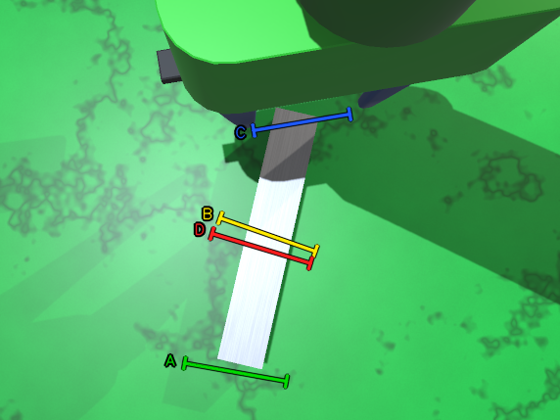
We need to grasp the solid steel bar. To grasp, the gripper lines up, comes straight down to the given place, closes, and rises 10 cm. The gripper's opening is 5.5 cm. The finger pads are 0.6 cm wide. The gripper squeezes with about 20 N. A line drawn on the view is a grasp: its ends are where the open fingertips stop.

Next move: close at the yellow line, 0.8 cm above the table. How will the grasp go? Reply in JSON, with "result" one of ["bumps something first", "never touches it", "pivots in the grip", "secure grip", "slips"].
{"result": "secure grip"}
